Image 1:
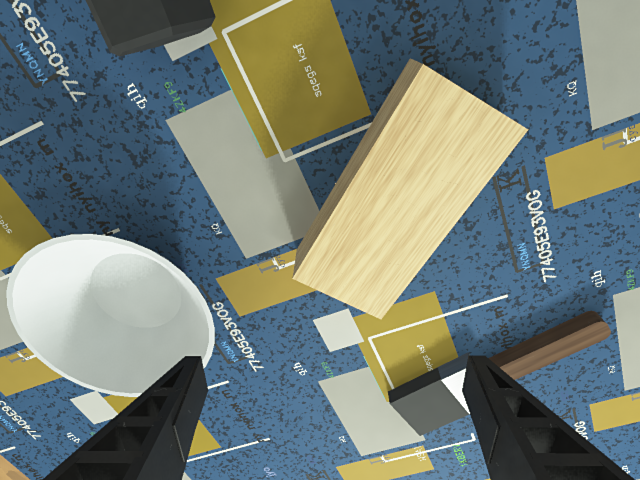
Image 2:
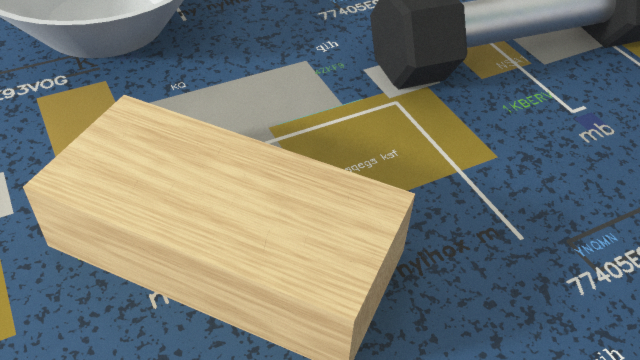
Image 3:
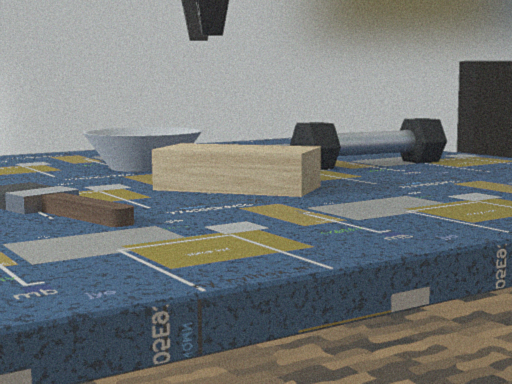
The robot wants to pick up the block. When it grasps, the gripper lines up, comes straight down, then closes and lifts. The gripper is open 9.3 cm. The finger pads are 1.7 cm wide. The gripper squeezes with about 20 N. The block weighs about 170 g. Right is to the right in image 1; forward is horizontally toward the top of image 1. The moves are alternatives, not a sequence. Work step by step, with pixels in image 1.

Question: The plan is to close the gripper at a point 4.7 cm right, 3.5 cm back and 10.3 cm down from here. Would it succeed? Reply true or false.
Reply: Open fingertips: (332, 291) and (484, 290)
Their height above the table: 2.5 cm
Way in: a finger hits the block at (332, 288).
Answer: false

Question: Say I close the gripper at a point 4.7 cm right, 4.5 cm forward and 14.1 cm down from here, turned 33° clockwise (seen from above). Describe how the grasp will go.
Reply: Open fingertips: (345, 104) and (469, 184)
Their height above the table: -1.3 cm
Way in: a finger hits the table at (467, 202).
Answer: A finger hits the table on the way in.

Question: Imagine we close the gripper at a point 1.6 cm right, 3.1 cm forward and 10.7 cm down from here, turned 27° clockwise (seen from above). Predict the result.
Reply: Open fingertips: (284, 150) and (434, 219)
Their height above the table: 2.2 cm
Way in: a finger hits the block at (448, 217).
Answer: A finger hits the block on the way in.
